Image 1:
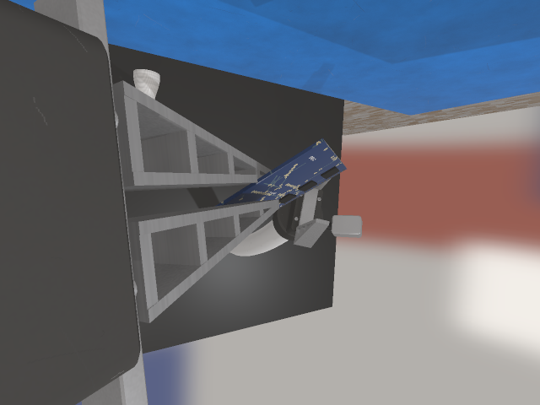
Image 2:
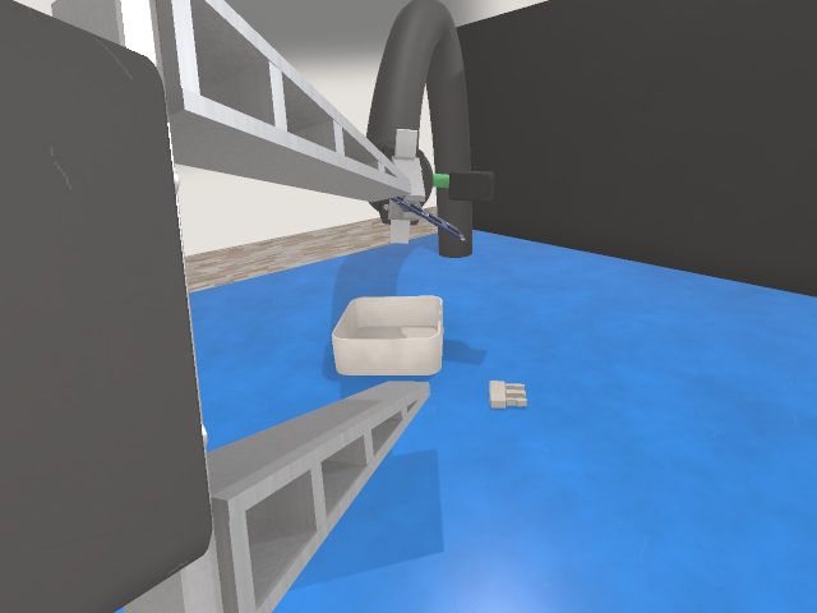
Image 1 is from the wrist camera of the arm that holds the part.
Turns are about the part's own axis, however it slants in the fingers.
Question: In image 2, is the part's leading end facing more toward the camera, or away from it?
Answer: toward
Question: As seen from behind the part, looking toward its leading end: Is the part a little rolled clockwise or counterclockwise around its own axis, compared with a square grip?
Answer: counterclockwise
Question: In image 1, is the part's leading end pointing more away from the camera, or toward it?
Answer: away
